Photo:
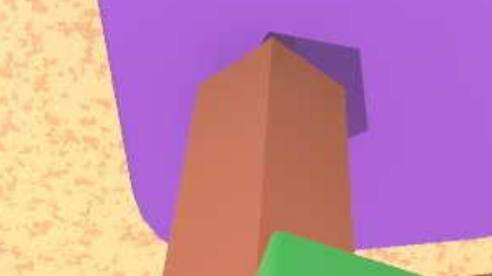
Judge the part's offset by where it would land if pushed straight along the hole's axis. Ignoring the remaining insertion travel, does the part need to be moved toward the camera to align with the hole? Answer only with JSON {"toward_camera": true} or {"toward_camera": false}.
{"toward_camera": true}
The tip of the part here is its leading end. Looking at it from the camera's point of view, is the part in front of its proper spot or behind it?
behind
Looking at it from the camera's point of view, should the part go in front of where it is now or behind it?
front
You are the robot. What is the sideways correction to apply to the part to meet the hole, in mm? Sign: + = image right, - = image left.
+4 mm
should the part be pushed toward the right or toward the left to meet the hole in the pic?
toward the right
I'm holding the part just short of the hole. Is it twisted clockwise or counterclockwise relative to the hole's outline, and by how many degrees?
Clockwise, 26 degrees.
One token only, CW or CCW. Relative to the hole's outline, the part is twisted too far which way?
CW
